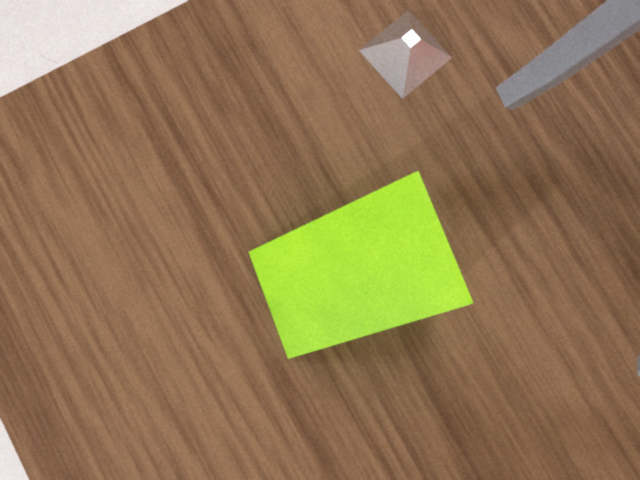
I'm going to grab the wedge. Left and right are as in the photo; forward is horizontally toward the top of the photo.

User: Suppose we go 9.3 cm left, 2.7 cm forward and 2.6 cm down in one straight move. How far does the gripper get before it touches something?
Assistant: About 7.0 cm
